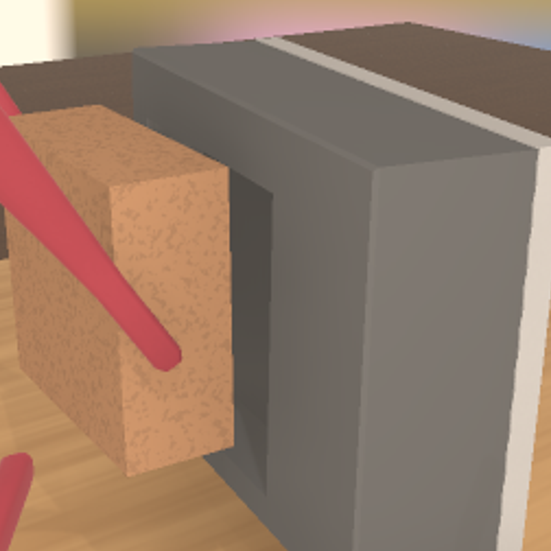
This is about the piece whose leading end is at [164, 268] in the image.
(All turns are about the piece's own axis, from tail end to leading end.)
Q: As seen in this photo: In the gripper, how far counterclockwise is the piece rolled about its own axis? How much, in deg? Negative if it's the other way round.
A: 0

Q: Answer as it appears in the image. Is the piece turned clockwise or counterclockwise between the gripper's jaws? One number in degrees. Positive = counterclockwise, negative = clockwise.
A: 0

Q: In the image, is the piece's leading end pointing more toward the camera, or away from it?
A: away
